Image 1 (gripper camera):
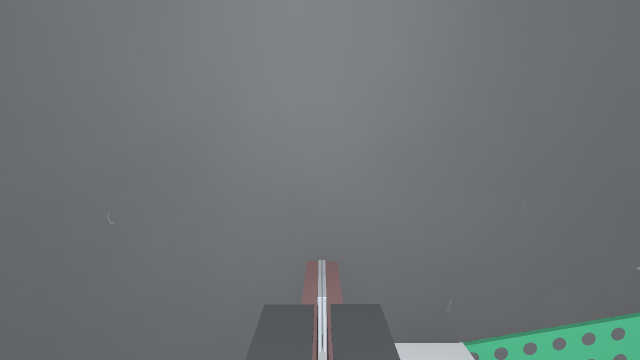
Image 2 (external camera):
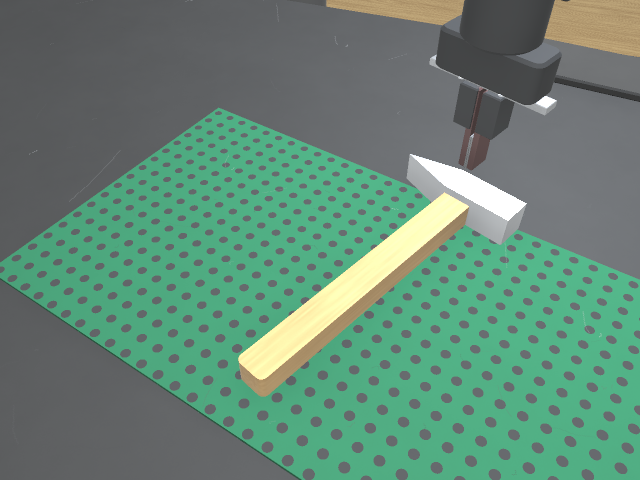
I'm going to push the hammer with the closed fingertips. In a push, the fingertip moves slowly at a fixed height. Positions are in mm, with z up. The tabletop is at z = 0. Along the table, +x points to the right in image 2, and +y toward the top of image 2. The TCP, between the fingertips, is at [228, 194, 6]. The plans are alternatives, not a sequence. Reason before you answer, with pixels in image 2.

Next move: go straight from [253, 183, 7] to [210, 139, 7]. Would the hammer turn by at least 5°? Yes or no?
Center of mass: [457, 209]
Path: [504, 170] to [460, 207]
Looking along the push, its line passes 2 mm right of the center of mass.
That leaves almost no lever to turn it.
Answer: No

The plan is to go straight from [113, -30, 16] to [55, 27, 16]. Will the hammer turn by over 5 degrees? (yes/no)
Center of mass: [457, 209]
Path: [338, 399] to [241, 317]
Looking along the push, its line passes 180 mm left of the center of mass.
Pushing on the left turns it clockwise.
Answer: yes

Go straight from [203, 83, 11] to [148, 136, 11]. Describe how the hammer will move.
Center of mass: [457, 209]
Path: [464, 257] to [380, 206]
Looking along the push, its line passes 37 mm left of the center of mass.
Pushing on the left turns it clockwise.
Answer: It slides, and turns clockwise by about 55° (seen from above).

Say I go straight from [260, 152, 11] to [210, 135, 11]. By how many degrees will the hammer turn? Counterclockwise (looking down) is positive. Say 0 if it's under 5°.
Center of mass: [457, 209]
Path: [522, 192] to [462, 207]
Looking along the push, its line passes 1 mm right of the center of mass.
That leaves almost no lever to turn it.
Answer: 0

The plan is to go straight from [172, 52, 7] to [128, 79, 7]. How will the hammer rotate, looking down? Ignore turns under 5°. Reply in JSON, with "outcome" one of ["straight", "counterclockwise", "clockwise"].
Center of mass: [457, 209]
Path: [423, 296] to [356, 264]
Looking along the push, its line passes 86 mm left of the center of mass.
Pushing on the left turns it clockwise.
Answer: {"outcome": "clockwise"}

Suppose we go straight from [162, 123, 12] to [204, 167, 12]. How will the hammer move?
Center of mass: [457, 209]
Path: [399, 216] to [448, 178]
Looking along the push, its line passes 25 mm left of the center of mass.
Pushing on the left turns it clockwise.
Answer: It slides, and turns clockwise by about 30° (seen from above).
